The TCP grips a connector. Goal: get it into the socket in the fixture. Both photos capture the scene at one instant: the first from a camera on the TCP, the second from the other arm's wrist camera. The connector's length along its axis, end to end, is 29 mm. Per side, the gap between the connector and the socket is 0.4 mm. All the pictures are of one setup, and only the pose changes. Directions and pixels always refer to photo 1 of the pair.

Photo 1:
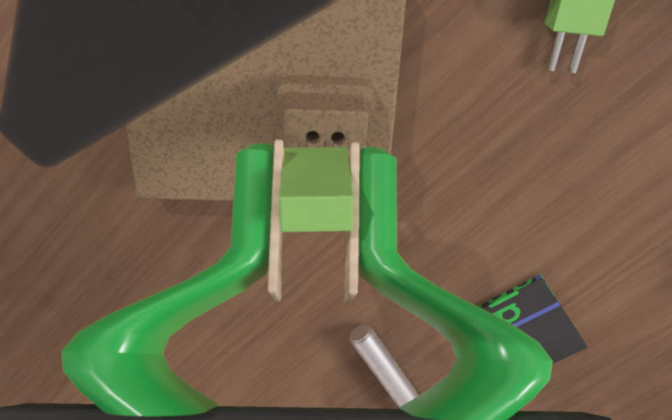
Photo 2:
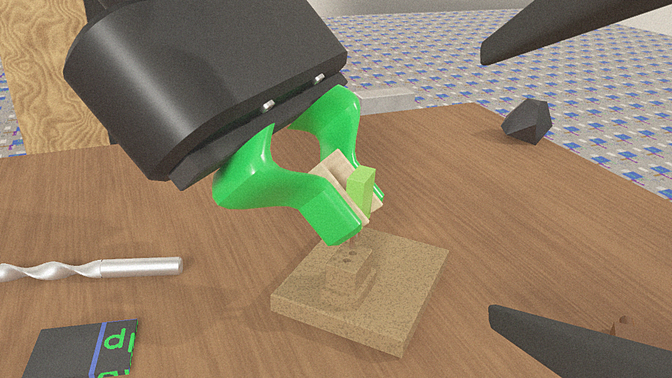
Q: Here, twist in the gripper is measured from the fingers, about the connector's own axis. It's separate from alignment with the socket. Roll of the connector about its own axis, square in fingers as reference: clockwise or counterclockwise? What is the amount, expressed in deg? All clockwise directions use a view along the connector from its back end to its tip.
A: Counterclockwise, 2 deg

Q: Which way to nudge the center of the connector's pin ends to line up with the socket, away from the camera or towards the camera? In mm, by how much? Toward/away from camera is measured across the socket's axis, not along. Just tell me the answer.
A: Away, 0.8 mm

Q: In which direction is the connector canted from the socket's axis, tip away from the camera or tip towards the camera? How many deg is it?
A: Away, 3 deg

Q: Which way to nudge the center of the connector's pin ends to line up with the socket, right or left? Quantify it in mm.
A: Right, 1.8 mm

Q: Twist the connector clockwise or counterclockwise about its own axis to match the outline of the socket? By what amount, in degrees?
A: Clockwise, 2 deg
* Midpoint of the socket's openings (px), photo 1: (325, 138)

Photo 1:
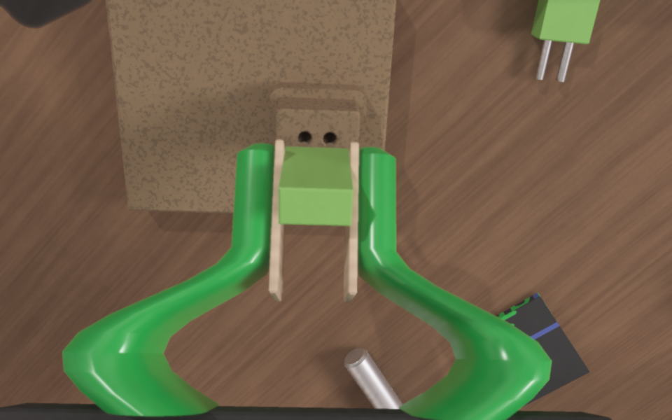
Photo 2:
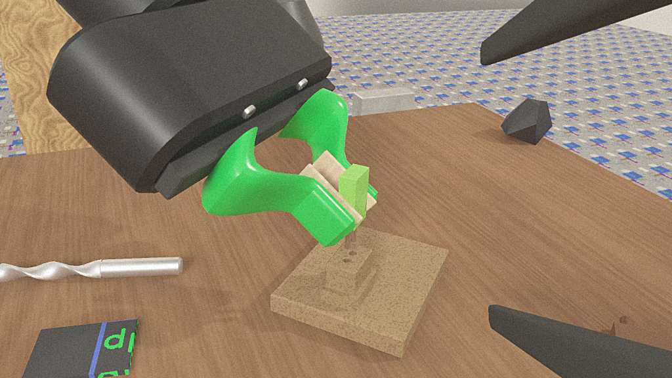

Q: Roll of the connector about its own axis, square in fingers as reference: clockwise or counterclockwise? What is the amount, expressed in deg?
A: 0 deg

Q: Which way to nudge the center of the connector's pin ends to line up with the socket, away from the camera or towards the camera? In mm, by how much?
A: 0.0 mm

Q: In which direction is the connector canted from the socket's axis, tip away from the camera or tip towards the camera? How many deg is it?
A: 0 deg

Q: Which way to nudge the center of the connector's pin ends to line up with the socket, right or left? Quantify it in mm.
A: 0.0 mm

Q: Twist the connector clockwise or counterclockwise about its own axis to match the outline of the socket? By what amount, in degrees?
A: 0 deg
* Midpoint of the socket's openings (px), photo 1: (317, 138)

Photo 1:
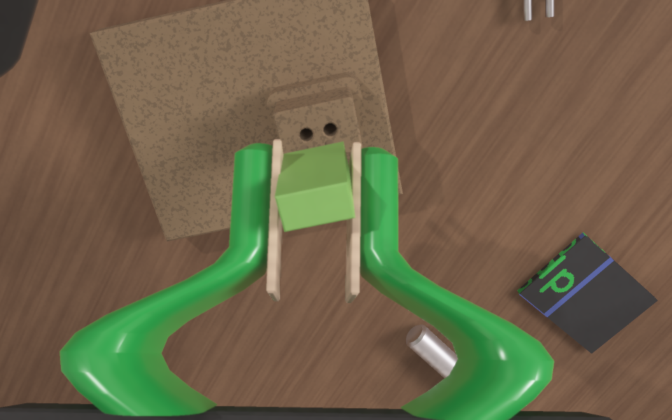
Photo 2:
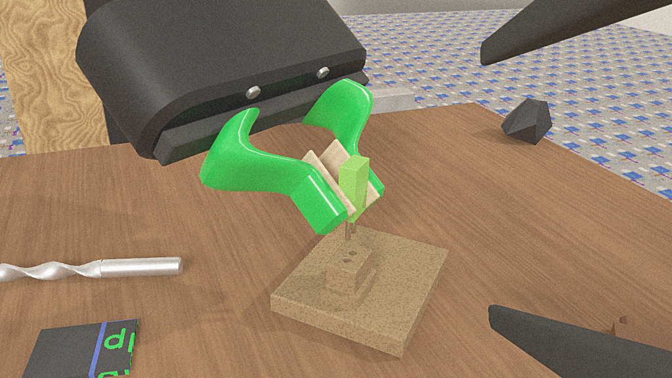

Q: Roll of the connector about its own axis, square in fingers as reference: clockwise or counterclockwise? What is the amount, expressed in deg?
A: Counterclockwise, 14 deg

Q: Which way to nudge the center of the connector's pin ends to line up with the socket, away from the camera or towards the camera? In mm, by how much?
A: Towards, 0.3 mm

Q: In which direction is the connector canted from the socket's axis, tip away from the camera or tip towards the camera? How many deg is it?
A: 0 deg

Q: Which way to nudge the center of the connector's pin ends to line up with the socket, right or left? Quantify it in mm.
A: Right, 0.2 mm

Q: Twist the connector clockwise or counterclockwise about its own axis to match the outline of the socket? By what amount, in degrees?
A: 0 deg
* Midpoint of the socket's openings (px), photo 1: (318, 132)

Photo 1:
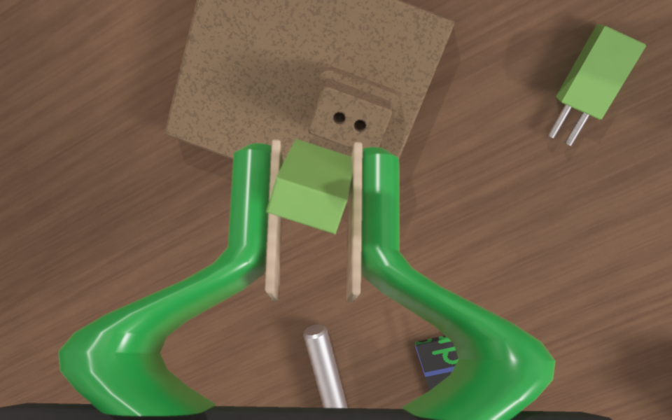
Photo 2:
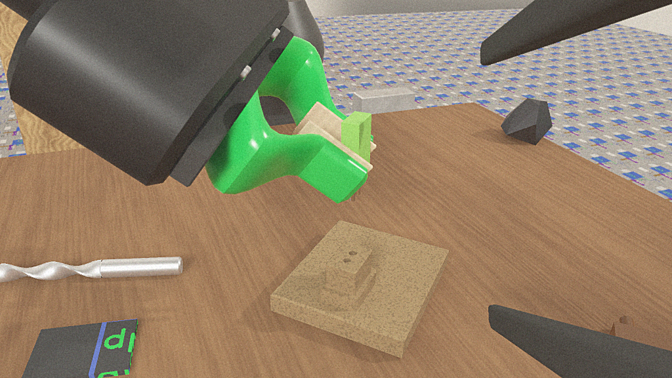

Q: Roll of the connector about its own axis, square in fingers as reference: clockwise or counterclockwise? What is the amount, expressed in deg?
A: Clockwise, 15 deg

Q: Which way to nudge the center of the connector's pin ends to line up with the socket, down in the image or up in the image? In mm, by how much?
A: Down, 0.5 mm

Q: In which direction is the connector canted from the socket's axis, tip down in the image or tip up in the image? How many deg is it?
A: Up, 2 deg

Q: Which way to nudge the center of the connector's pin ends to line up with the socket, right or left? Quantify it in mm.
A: Right, 2.9 mm

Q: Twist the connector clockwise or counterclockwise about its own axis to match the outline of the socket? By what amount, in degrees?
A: Clockwise, 2 deg
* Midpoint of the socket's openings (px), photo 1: (349, 122)

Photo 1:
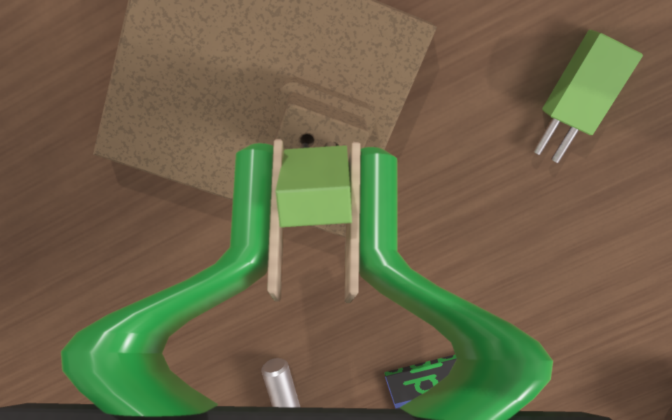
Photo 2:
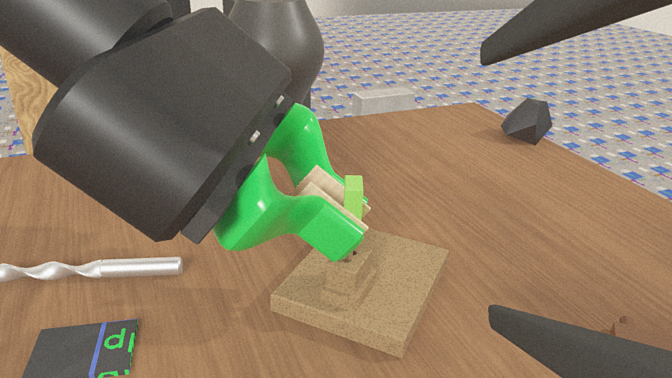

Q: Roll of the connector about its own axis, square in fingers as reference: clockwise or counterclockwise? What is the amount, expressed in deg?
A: Counterclockwise, 6 deg

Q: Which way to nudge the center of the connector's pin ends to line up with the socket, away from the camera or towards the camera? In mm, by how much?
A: Towards, 0.1 mm

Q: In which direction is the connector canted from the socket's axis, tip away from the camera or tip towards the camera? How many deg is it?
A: 0 deg

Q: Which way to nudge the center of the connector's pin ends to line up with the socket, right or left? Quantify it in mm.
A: Right, 0.3 mm

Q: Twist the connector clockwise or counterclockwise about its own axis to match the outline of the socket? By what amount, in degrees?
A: Clockwise, 24 deg
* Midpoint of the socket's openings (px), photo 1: (319, 145)

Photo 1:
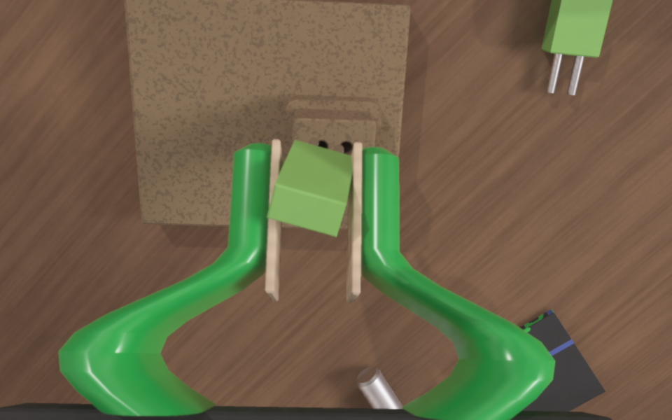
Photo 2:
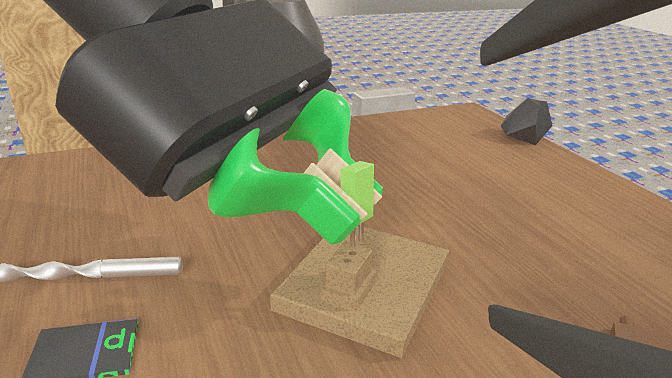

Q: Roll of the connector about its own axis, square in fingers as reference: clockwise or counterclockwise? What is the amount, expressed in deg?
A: Clockwise, 12 deg

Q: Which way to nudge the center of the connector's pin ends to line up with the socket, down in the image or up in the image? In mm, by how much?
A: Down, 1.9 mm

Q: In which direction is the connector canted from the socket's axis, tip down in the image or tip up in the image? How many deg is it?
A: Up, 5 deg

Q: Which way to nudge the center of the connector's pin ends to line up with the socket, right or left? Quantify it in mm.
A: Right, 1.5 mm

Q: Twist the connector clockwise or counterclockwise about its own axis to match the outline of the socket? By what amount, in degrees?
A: Counterclockwise, 13 deg
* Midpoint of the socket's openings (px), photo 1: (333, 148)
